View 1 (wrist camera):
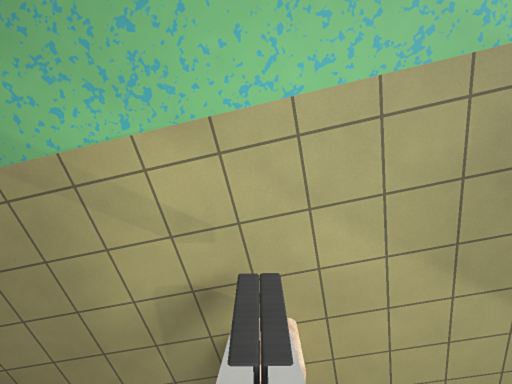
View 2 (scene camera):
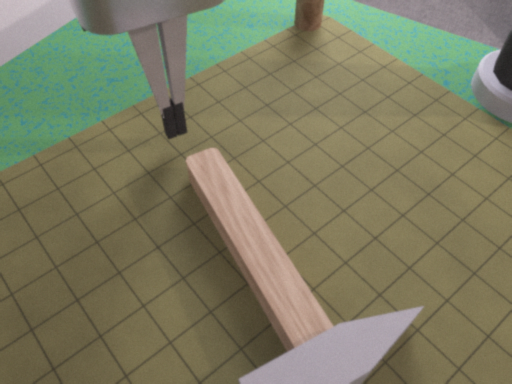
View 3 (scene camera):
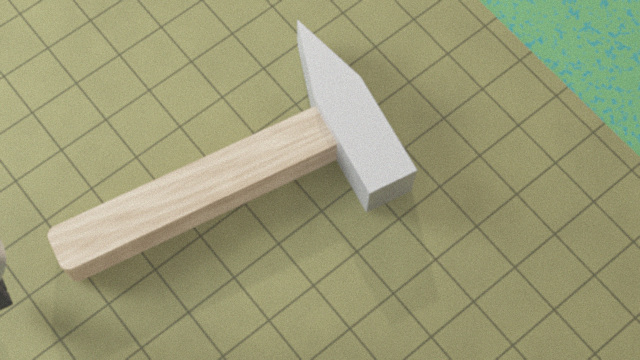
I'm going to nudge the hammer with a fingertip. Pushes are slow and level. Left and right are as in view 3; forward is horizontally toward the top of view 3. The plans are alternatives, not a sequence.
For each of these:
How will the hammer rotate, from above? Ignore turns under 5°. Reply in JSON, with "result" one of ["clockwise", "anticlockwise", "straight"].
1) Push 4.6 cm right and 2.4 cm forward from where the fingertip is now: {"result": "straight"}
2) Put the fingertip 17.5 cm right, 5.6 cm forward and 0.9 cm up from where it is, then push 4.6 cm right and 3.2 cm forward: {"result": "anticlockwise"}
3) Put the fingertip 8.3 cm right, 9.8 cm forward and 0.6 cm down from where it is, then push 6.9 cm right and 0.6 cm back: {"result": "anticlockwise"}
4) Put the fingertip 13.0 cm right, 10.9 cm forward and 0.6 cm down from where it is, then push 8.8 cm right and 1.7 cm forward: {"result": "clockwise"}
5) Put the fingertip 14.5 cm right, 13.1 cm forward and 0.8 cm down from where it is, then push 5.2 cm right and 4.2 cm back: {"result": "straight"}
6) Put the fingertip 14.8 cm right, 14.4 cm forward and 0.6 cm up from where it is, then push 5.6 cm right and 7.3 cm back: {"result": "anticlockwise"}
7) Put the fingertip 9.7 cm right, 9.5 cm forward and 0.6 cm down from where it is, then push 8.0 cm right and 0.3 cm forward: {"result": "anticlockwise"}
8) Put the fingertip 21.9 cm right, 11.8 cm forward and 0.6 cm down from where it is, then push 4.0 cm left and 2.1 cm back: {"result": "straight"}
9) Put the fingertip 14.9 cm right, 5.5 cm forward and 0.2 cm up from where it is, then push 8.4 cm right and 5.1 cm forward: {"result": "anticlockwise"}
